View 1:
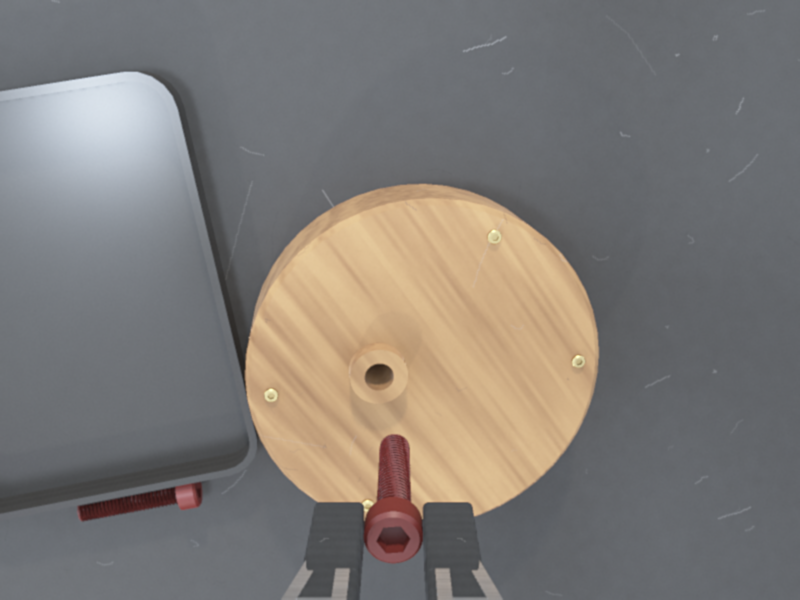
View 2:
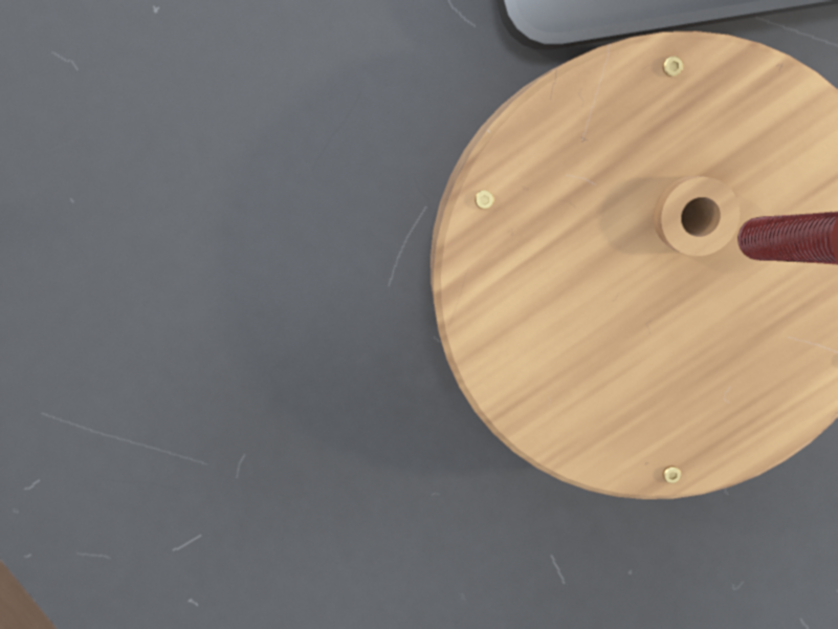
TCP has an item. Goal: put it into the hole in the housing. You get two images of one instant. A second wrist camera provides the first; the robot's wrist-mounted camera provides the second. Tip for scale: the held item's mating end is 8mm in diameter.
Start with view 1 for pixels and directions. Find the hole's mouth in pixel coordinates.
(379, 377)
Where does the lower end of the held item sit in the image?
(394, 446)
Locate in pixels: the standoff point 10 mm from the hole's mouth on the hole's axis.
(382, 391)
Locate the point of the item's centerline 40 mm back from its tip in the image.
(393, 539)
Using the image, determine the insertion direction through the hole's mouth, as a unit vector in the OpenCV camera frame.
[-0.12, -0.31, 0.94]
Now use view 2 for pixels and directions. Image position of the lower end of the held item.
(758, 238)
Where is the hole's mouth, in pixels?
(700, 217)
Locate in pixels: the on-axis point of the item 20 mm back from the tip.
(819, 238)
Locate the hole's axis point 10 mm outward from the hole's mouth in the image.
(717, 221)
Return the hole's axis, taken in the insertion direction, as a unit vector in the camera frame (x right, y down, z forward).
[-0.01, -0.22, 0.98]
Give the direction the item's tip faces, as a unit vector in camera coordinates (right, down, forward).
[-0.04, -0.09, 0.99]
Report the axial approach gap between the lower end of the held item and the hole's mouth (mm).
36.9 mm
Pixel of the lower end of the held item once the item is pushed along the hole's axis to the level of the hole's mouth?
(686, 218)
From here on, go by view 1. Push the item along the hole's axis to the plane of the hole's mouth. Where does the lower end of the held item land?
(380, 386)
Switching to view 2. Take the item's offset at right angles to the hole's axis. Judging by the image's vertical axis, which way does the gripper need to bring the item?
Up
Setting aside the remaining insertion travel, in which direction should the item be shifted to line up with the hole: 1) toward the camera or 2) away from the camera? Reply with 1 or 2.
2
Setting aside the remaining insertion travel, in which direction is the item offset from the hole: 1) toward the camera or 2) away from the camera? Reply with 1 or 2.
1
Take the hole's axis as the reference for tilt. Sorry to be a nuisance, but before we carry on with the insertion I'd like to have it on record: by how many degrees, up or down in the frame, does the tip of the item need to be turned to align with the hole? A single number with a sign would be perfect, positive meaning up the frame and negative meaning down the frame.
+7°
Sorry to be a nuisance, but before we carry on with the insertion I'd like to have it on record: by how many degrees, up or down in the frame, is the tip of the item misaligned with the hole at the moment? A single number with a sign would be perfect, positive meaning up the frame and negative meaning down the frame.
-7°
